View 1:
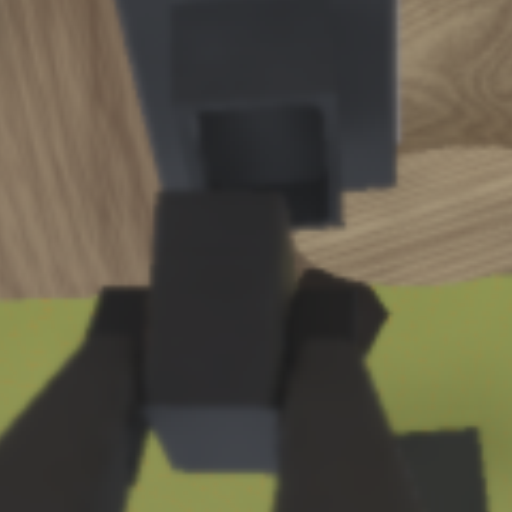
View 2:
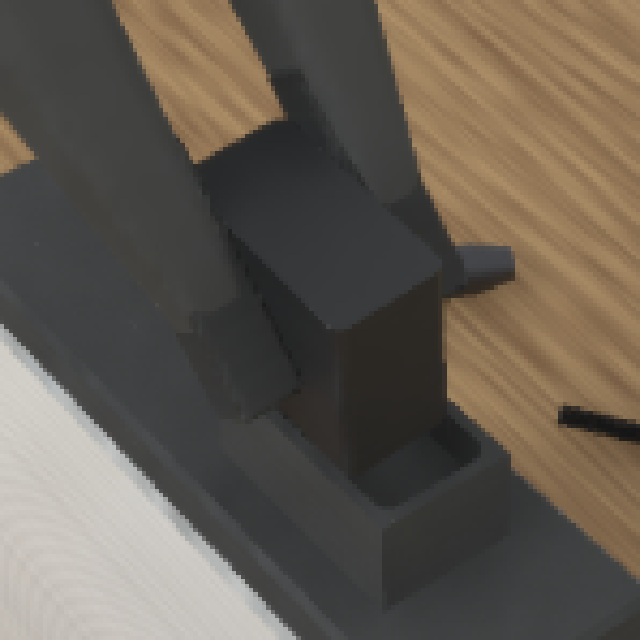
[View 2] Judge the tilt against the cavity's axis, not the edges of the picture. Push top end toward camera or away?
away

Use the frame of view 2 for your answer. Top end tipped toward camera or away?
toward

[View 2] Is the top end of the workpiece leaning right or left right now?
Left

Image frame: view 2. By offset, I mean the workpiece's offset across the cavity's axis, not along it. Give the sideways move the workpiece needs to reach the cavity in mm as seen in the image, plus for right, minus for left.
+3.4 mm

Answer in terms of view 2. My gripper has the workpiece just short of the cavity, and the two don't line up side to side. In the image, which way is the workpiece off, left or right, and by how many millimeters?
Left, 3.4 mm

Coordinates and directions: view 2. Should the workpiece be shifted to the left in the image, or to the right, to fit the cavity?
It should be shifted to the right.

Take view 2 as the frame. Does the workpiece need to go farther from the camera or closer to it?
Farther from the camera, by 2.1 mm.
